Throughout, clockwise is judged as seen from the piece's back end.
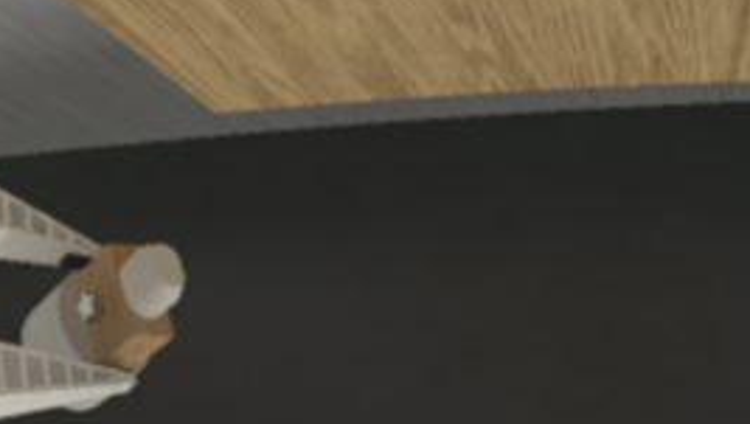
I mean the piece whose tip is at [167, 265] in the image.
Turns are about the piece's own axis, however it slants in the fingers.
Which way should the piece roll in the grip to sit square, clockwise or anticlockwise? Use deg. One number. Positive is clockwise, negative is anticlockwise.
-8
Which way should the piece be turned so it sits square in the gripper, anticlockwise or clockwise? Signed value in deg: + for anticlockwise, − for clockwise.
8
